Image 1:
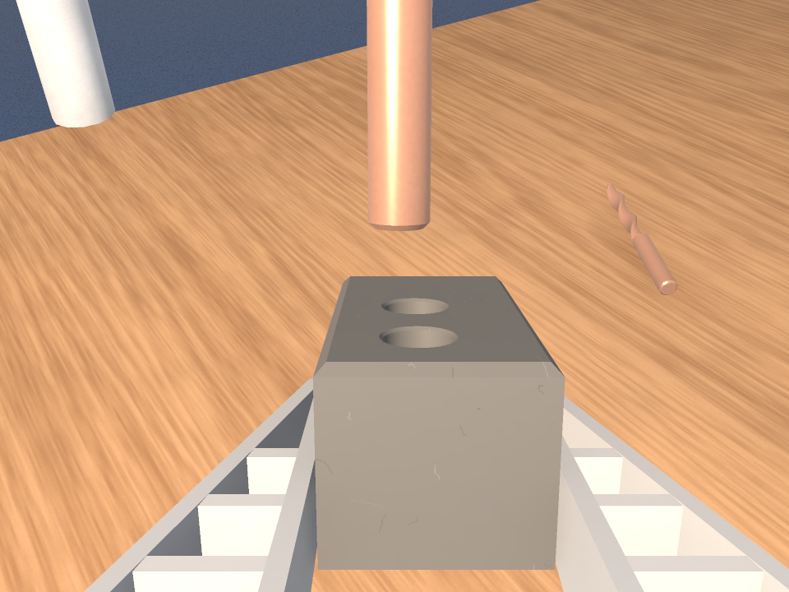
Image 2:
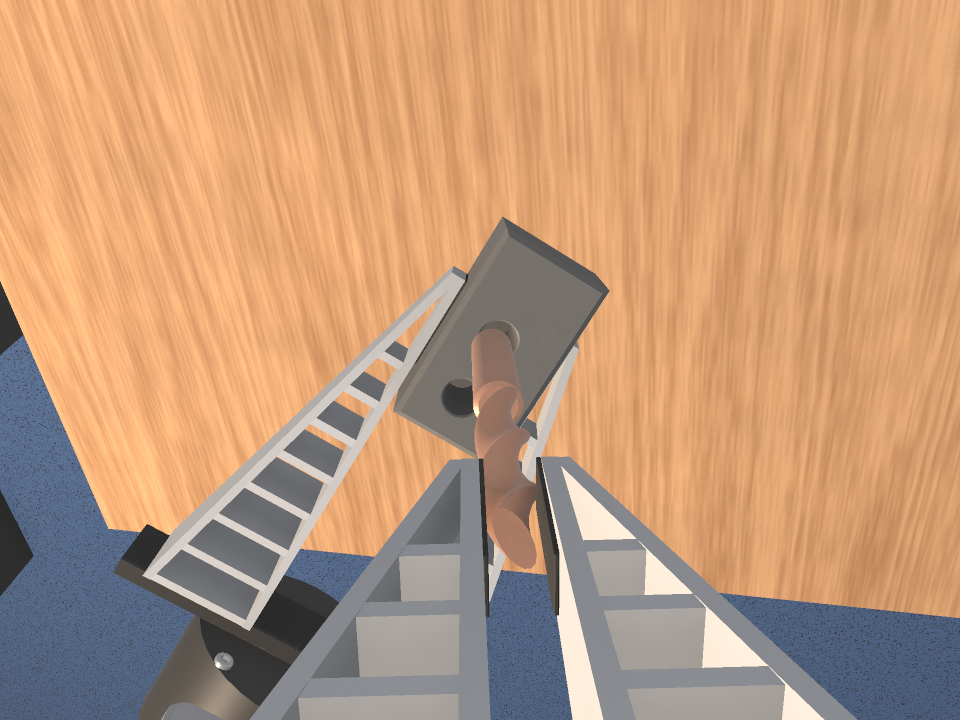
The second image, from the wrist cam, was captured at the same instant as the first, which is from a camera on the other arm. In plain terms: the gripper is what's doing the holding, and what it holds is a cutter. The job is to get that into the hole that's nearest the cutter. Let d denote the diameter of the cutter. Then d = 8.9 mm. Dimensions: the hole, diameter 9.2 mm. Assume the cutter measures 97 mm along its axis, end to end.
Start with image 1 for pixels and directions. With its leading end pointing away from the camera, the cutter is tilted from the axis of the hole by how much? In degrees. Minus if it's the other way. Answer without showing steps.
0
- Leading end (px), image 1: [399, 227]
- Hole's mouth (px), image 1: [414, 305]
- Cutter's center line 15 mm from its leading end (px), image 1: [399, 121]
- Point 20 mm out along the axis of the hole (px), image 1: [415, 168]
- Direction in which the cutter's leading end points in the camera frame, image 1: [0.00, 0.97, 0.22]
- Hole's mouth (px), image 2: [498, 340]
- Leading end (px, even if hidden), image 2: [491, 347]
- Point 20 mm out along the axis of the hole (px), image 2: [501, 362]
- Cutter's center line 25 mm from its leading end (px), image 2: [495, 378]
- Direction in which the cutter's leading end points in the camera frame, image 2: [-0.02, -0.25, 0.97]
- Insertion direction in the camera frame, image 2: [-0.02, -0.25, 0.97]
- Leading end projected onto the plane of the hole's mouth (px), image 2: [489, 335]
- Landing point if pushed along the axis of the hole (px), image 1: [399, 305]
